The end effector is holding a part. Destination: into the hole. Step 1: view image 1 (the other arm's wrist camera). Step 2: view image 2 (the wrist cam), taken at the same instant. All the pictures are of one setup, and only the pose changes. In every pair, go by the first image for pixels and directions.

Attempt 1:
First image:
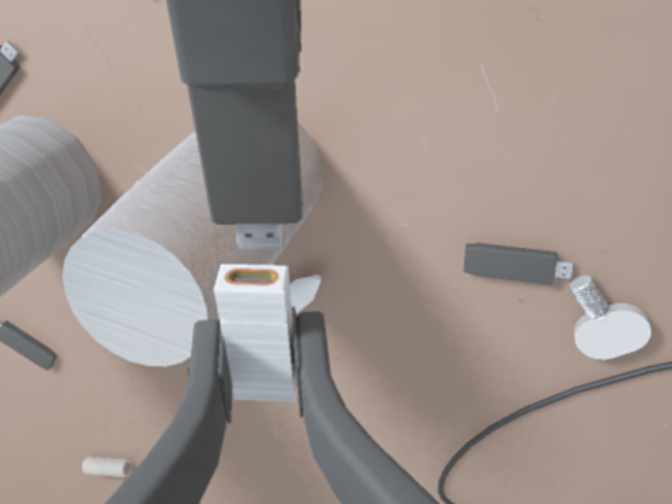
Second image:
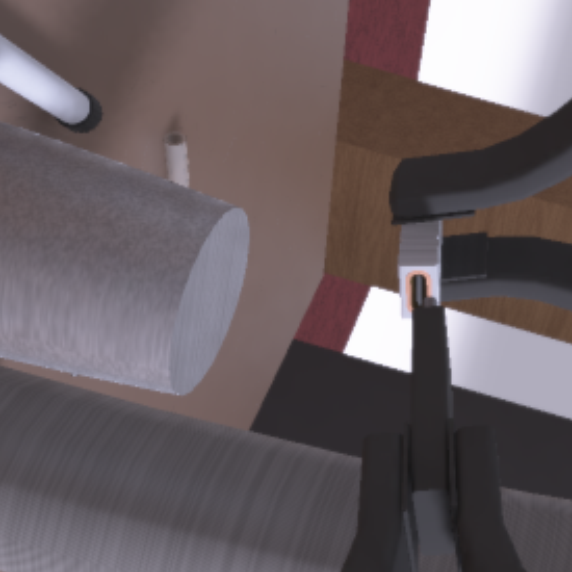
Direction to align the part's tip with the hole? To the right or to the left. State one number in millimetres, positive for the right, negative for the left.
-2.5
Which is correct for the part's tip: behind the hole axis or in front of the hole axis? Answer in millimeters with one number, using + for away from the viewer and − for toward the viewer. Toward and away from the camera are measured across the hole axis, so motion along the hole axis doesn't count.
-3.3
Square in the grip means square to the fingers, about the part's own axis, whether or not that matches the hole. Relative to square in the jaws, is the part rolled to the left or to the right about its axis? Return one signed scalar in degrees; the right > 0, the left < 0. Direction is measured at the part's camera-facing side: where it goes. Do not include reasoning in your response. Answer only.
0
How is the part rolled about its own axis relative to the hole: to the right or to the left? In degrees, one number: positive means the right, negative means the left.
4
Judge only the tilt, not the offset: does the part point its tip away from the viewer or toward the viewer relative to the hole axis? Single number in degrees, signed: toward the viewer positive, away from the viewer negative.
-2
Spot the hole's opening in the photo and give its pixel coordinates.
(251, 276)

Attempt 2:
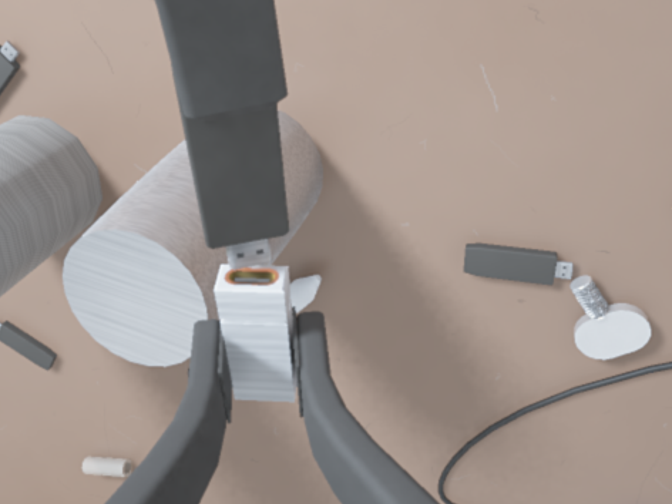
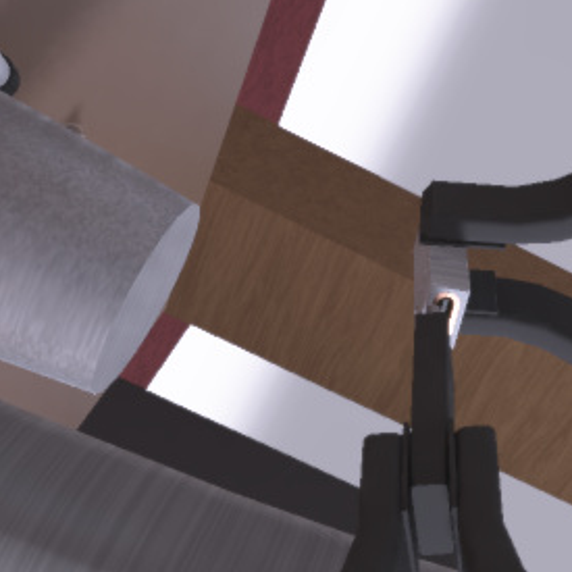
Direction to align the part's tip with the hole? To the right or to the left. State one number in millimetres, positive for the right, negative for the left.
-0.3
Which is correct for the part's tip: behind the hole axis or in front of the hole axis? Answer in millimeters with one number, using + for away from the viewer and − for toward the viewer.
1.3
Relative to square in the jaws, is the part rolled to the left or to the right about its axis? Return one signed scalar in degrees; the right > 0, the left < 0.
0
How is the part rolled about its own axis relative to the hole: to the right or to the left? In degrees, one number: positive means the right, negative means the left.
18
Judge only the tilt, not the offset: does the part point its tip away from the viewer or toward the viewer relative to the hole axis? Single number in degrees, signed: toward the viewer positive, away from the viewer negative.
2
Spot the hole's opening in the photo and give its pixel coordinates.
(251, 276)

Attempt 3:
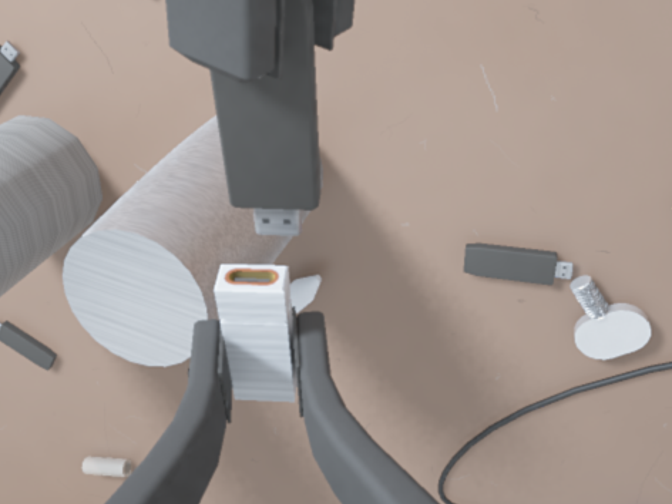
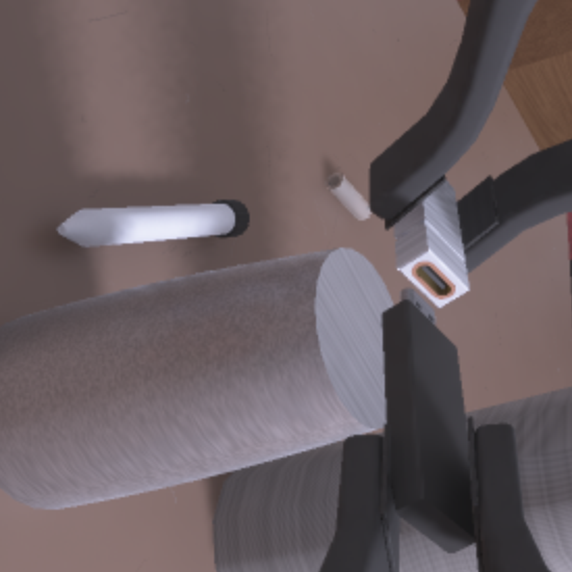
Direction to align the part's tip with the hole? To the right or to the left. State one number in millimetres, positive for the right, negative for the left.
-5.9
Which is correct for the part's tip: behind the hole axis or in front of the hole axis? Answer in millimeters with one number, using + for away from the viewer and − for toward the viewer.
-1.3
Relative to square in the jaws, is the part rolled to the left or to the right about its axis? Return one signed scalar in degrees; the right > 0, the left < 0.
30
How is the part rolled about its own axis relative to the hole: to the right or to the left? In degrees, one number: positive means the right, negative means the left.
-1
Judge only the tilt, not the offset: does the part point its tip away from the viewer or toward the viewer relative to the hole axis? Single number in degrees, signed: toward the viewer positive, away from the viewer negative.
0
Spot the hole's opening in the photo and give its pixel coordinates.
(251, 276)
